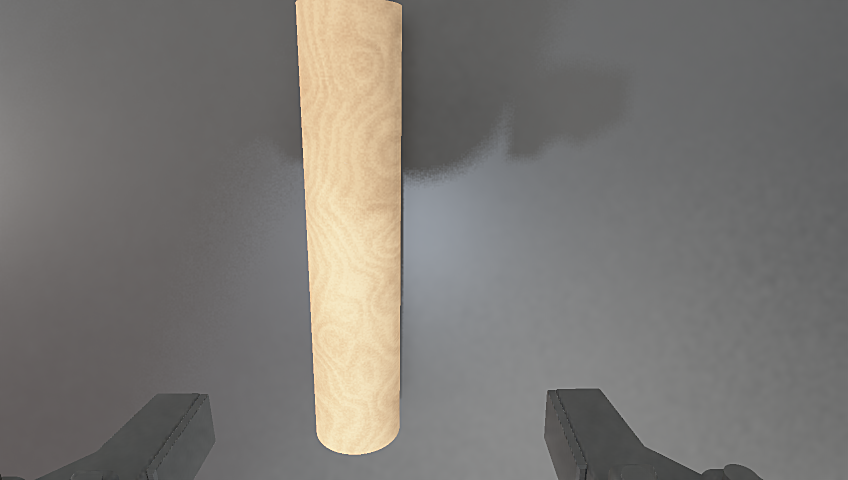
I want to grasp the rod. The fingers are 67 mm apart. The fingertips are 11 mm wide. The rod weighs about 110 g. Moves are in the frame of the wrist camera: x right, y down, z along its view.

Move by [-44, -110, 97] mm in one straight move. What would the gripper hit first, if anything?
The rod

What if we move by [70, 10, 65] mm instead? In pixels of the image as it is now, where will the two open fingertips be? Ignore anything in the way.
[508, 380] and [713, 378]

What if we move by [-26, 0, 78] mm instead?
[229, 341] and [419, 339]
